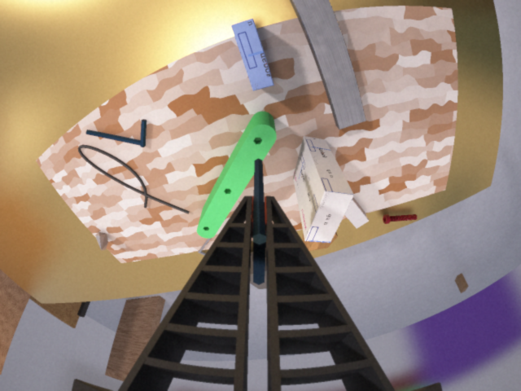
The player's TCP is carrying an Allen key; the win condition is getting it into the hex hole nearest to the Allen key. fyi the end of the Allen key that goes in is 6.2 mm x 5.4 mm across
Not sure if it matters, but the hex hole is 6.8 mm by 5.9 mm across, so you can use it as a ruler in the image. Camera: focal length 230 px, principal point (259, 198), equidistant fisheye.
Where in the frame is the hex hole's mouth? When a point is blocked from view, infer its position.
(258, 141)

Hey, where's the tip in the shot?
(258, 162)

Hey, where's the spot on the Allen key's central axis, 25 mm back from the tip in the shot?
(258, 181)

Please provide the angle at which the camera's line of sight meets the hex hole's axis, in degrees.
25

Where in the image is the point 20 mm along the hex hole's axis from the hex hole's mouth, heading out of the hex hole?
(257, 152)

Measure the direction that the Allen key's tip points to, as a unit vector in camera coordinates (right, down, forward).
[-0.01, -0.58, 0.81]

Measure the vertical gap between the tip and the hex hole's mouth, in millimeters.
31.4

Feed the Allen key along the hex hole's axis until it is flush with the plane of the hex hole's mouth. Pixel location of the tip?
(258, 142)

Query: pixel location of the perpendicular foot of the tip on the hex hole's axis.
(257, 160)

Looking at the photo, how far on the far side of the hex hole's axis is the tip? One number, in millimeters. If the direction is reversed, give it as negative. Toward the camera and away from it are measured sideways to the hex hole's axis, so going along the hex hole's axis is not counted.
1.1

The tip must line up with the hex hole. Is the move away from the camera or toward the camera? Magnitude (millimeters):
1.1 mm toward

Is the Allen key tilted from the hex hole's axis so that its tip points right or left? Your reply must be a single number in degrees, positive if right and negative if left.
-1

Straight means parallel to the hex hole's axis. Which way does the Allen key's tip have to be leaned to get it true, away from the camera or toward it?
Toward

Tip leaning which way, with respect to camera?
Away from the camera.

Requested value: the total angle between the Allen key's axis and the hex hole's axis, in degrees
3
